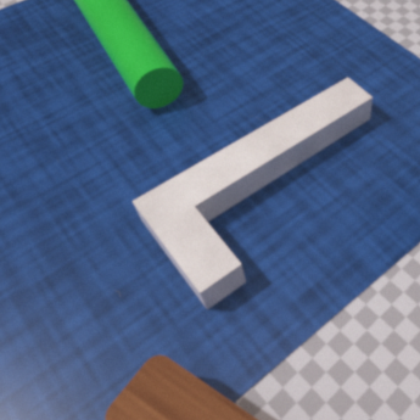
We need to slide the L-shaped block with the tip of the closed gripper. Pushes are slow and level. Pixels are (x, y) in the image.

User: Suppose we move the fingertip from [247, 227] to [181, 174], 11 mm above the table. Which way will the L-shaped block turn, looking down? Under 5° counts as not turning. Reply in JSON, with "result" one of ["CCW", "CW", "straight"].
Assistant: {"result": "CW"}
